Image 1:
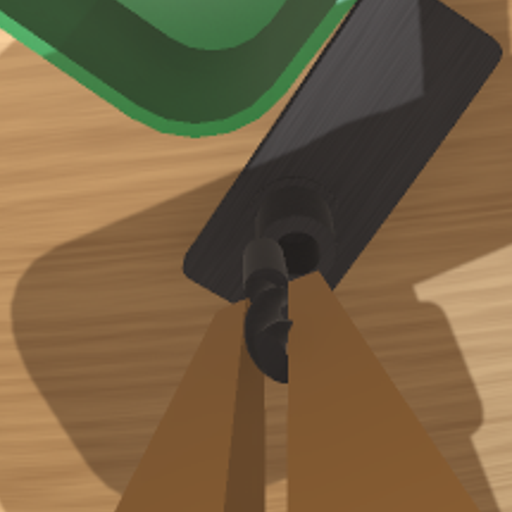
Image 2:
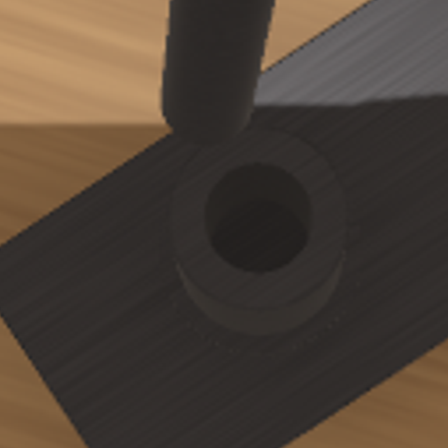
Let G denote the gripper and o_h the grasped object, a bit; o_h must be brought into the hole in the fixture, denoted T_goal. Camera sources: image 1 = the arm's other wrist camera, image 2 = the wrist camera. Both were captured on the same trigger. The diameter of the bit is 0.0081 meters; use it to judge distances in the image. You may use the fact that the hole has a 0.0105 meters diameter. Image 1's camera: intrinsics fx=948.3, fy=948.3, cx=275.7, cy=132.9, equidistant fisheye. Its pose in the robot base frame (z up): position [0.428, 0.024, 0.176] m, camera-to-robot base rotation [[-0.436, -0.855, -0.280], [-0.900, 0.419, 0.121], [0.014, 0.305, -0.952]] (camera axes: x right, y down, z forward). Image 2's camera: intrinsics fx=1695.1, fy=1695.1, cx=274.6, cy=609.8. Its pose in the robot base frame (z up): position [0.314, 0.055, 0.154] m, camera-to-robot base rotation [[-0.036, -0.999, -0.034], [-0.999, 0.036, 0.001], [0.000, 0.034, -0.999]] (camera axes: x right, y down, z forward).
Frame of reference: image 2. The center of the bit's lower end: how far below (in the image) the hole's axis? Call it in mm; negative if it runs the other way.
-7.5

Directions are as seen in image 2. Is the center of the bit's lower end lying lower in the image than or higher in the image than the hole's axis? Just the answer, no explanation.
higher
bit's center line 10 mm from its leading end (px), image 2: (214, 51)

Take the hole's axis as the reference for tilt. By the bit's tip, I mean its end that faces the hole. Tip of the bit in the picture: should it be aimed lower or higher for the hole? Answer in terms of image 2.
higher
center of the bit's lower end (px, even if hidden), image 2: (205, 107)
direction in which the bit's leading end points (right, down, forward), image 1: [-0.03, -0.07, 1.00]
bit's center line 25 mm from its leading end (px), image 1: (266, 284)
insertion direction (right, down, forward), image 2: [0.00, -0.03, 1.00]

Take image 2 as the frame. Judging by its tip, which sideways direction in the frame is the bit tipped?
Left

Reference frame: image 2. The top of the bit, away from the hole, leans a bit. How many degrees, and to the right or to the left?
7° to the right
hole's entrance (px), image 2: (258, 217)
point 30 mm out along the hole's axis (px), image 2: (254, 142)
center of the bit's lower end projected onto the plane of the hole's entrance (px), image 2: (210, 139)
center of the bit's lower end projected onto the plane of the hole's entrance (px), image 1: (263, 232)
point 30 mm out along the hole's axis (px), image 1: (302, 321)
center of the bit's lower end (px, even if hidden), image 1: (263, 256)
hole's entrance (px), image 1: (296, 253)
